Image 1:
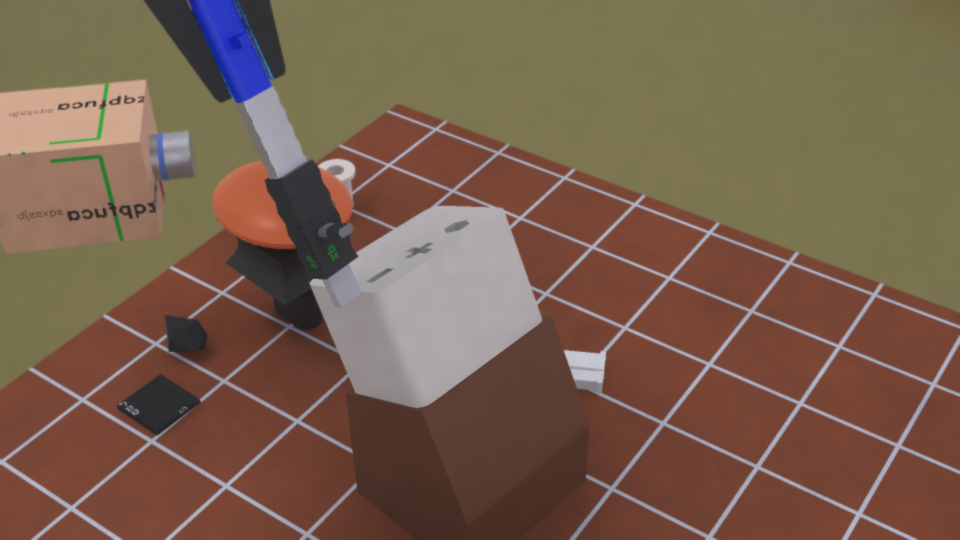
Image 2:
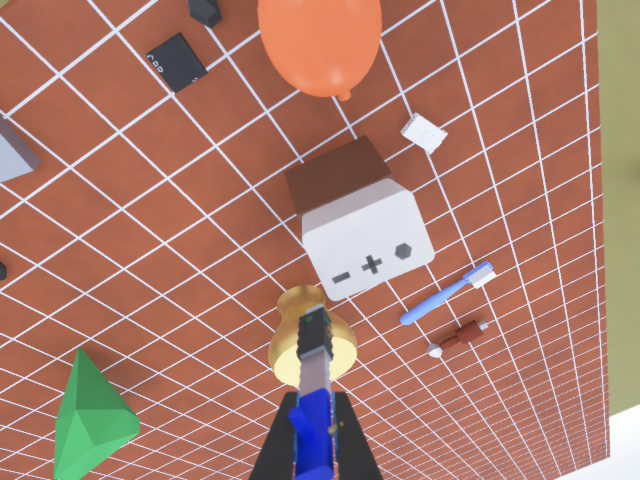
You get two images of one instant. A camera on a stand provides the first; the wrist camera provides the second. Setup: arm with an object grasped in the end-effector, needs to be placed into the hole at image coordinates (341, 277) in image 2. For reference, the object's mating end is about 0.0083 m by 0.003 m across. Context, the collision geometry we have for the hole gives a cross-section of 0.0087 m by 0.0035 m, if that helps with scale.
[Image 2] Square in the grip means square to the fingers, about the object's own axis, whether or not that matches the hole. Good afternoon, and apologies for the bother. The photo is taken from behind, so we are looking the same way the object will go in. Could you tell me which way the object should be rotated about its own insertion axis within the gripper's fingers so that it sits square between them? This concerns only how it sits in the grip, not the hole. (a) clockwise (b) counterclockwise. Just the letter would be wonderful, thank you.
a
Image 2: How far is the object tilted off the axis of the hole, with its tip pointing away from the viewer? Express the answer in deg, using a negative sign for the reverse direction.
-1
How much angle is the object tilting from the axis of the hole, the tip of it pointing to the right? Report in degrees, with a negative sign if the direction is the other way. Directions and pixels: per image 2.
2
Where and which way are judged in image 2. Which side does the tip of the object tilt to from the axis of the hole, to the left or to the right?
right
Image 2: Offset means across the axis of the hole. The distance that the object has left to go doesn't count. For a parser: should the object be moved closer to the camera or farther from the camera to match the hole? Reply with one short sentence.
It should be moved closer to the camera.
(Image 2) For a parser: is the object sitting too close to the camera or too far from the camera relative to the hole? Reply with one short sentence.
It is too far from the camera.
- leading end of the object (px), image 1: (348, 299)
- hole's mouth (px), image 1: (379, 275)
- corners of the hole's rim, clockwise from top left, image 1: (365, 281), (387, 268), (394, 268), (372, 282)
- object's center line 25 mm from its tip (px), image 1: (312, 222)
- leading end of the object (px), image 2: (315, 308)
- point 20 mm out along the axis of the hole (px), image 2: (345, 295)
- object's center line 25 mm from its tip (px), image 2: (315, 336)
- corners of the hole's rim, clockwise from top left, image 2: (331, 278), (348, 271), (350, 277), (334, 284)
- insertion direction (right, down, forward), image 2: [-0.04, -0.28, 0.96]
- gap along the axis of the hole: 2.2 mm
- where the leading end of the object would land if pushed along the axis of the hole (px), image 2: (315, 306)
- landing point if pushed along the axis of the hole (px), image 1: (351, 306)
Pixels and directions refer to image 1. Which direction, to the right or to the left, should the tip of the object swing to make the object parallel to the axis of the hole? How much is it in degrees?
2° left
